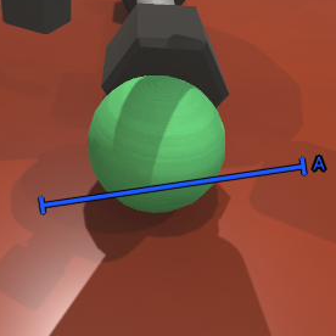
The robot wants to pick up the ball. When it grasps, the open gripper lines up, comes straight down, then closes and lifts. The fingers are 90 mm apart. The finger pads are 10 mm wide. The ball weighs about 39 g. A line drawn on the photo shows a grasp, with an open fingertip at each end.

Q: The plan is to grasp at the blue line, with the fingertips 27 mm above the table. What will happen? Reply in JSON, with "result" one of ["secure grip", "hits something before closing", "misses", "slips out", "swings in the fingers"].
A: {"result": "slips out"}
